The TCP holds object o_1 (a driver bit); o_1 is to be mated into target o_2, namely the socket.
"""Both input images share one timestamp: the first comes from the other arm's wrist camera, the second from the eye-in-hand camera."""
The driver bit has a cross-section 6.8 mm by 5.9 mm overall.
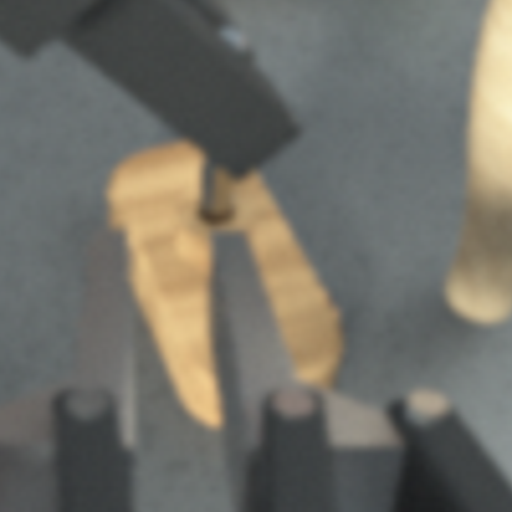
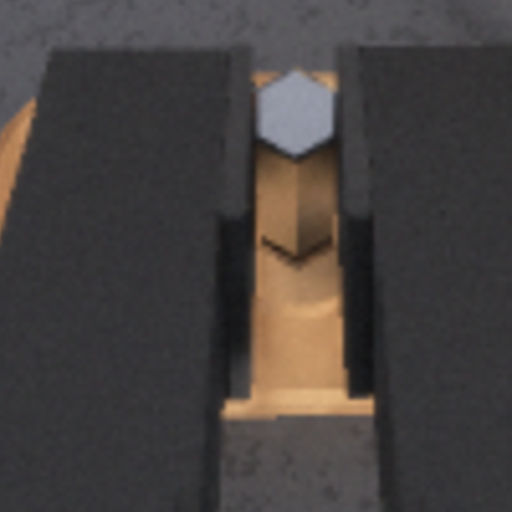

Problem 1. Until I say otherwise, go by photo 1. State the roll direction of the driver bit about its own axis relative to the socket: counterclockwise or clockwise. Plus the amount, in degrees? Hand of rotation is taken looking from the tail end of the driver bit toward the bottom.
0.0°
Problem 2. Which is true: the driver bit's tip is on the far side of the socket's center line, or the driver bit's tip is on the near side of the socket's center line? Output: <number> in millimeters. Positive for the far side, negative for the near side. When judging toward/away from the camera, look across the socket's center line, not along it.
0.0
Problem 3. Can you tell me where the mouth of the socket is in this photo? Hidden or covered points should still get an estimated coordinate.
(215, 210)
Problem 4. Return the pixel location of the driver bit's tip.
(215, 203)
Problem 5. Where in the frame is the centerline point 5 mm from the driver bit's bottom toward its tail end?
(217, 184)
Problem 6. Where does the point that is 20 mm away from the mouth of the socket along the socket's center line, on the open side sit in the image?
(221, 132)
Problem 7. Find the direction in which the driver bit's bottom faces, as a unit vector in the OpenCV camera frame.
[0.02, 0.63, 0.78]
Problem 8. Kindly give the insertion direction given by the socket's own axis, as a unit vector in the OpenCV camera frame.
[0.02, 0.63, 0.78]
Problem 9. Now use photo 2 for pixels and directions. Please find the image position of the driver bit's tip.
(296, 217)
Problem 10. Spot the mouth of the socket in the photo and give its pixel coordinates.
(296, 220)
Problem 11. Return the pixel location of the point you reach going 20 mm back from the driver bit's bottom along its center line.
(296, 170)
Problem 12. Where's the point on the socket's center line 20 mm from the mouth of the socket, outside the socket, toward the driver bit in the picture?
(296, 174)
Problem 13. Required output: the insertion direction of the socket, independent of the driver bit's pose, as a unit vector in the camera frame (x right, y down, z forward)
[-0.05, 0.26, 0.96]
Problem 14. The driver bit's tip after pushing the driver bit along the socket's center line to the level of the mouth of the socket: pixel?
(296, 221)
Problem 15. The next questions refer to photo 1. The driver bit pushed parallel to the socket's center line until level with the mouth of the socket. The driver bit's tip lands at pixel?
(215, 211)
